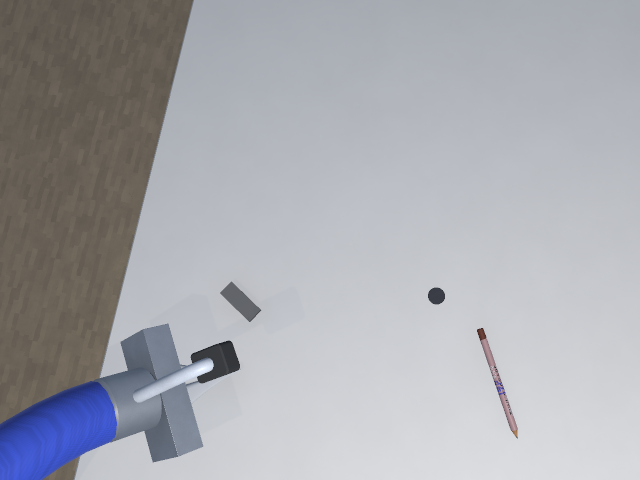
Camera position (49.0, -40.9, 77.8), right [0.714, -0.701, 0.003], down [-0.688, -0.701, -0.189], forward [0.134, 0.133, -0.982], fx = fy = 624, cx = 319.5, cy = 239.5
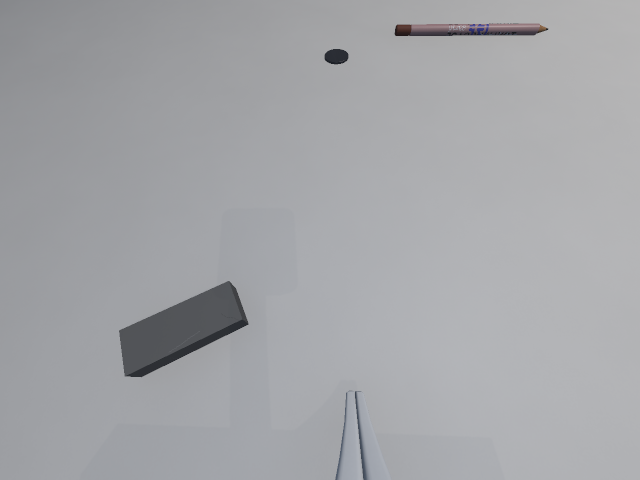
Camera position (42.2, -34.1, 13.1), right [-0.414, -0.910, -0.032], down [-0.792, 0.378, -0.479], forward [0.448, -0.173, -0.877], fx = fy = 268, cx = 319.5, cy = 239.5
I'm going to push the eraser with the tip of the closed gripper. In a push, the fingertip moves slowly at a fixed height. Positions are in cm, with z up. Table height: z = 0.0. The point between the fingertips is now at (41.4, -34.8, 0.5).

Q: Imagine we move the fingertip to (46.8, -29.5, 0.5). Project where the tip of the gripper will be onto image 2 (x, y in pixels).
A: (195, 329)

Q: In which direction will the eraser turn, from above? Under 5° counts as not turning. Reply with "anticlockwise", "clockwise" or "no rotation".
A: anticlockwise

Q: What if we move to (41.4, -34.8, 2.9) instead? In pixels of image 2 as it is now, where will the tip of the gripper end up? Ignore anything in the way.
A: (360, 400)
